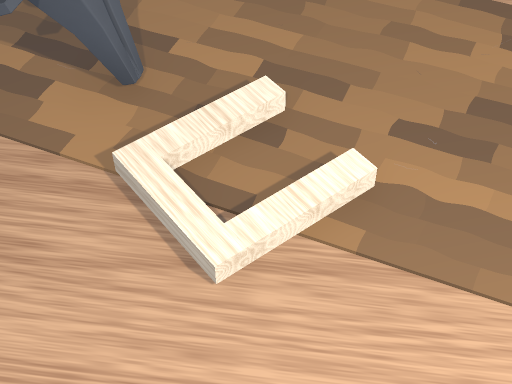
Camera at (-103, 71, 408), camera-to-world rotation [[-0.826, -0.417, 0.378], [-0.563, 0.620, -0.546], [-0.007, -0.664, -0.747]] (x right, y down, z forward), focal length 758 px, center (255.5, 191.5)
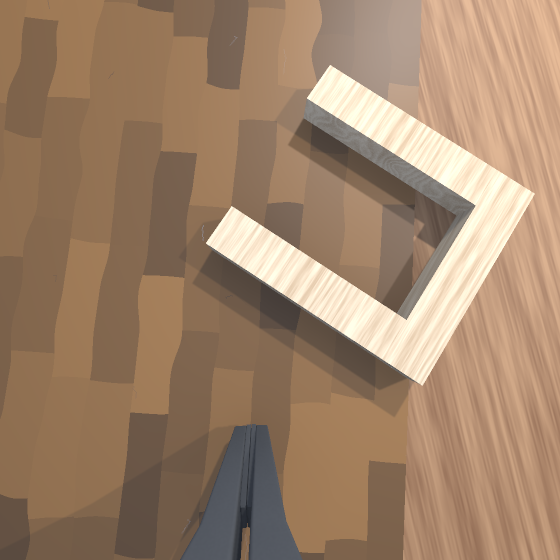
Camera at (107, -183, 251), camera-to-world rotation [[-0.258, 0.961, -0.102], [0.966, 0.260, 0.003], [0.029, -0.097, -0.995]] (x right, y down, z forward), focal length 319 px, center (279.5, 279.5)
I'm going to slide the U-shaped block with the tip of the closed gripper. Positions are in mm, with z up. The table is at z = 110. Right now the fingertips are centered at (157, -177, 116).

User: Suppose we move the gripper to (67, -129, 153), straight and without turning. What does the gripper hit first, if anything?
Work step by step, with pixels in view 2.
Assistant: Path of the gripper's tip: (251, 433) to (465, 232)
Height above the table: 6 mm to 43 mm
Nothing is in the way.
Answer: Nothing
